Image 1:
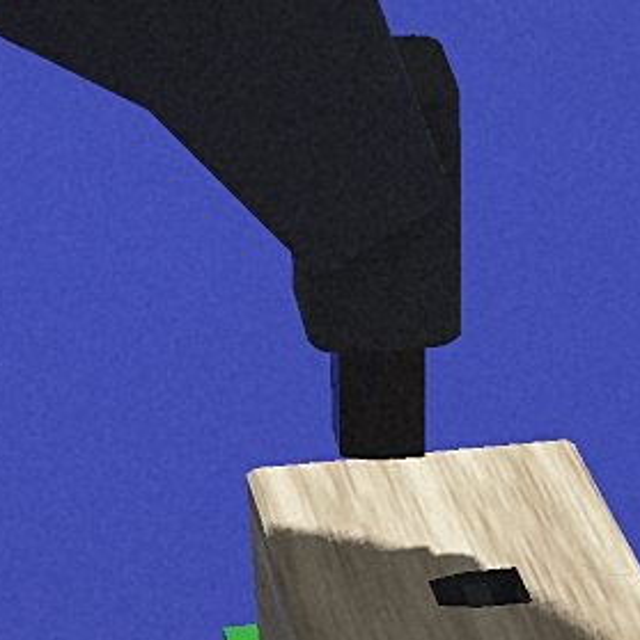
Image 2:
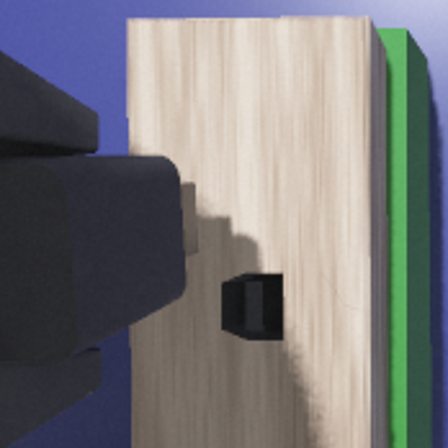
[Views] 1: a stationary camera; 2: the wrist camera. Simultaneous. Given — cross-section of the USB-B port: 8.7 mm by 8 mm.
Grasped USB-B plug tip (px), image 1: (377, 440)
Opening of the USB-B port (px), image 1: (479, 588)
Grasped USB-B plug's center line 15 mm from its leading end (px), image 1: (375, 283)
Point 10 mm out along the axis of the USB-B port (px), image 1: (473, 479)
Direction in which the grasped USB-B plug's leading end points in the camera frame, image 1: [-0.02, 0.84, 0.55]
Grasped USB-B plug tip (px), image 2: (165, 217)
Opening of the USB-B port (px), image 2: (252, 306)
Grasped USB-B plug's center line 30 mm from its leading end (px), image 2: (17, 256)
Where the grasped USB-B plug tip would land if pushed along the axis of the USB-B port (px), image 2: (199, 220)
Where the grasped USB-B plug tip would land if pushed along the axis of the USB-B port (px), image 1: (383, 552)
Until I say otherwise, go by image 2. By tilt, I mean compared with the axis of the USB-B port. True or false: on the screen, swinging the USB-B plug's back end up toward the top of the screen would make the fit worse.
False
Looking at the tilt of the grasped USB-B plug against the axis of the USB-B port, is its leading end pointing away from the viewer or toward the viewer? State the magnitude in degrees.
Away, 1°
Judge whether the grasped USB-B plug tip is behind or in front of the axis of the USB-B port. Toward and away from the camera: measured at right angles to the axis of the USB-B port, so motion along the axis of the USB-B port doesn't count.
Behind
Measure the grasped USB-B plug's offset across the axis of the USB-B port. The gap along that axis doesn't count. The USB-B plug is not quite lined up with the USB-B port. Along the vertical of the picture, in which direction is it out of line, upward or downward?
Upward
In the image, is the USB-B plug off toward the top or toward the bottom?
Top
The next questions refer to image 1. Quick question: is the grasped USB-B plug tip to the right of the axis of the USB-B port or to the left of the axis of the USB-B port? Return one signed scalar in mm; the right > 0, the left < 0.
-8
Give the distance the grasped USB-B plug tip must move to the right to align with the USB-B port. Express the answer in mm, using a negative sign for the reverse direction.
8
